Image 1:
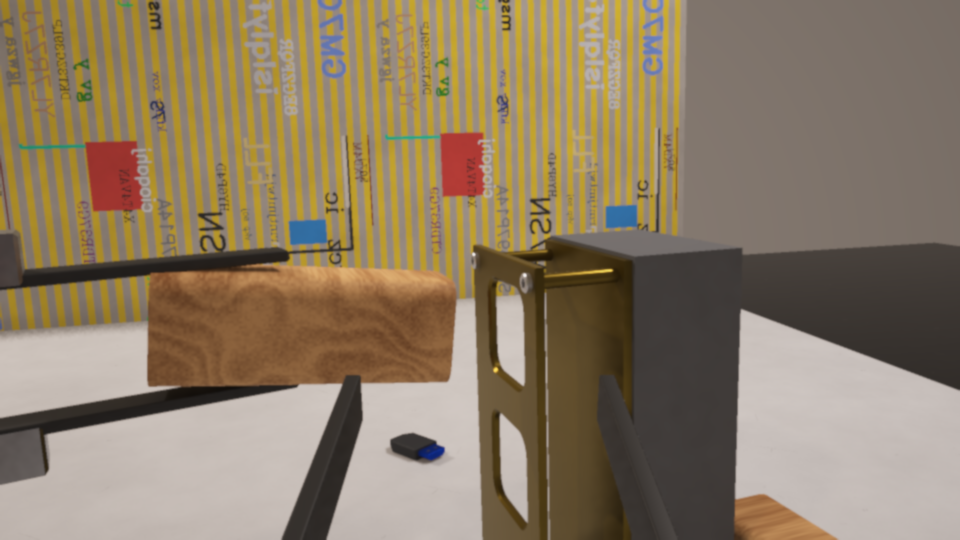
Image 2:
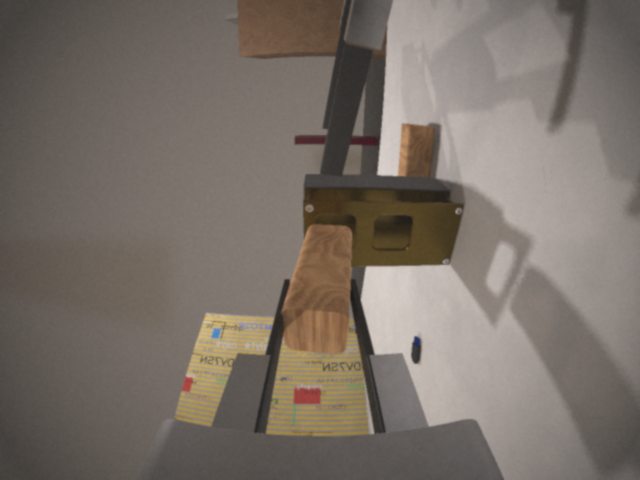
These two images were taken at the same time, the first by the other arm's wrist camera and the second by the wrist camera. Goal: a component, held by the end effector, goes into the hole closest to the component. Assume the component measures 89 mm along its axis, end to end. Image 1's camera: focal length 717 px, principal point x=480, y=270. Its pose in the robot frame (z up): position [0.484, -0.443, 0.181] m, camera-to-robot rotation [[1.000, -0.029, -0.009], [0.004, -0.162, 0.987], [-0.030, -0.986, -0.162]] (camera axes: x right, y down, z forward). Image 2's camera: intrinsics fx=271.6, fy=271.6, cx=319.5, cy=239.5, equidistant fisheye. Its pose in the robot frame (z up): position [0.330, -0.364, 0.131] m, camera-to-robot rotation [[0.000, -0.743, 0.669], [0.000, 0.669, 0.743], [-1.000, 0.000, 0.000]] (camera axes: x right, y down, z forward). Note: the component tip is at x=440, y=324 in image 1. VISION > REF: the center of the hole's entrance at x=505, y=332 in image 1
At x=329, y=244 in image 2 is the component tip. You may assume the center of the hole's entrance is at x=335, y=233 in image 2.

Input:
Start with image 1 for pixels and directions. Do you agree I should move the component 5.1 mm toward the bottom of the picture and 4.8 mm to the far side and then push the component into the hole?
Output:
No. Swing the component's tail end 6.3 degrees toward the bottom of the picture, pivoting on its tip. Then make that move, and slide it straight in.
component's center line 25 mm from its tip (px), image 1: x=367, y=323
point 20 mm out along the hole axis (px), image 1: x=450, y=338
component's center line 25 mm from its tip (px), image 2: x=326, y=262
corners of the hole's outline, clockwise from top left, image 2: x=315, y=214, x=357, y=214, x=354, y=250, x=315, y=250
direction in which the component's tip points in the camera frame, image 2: [0.11, -0.50, 0.86]
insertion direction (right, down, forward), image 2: [0.00, -0.50, 0.87]
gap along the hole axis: 24.2 mm
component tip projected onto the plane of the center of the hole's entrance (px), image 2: x=328, y=229
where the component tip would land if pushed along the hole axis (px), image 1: x=507, y=317
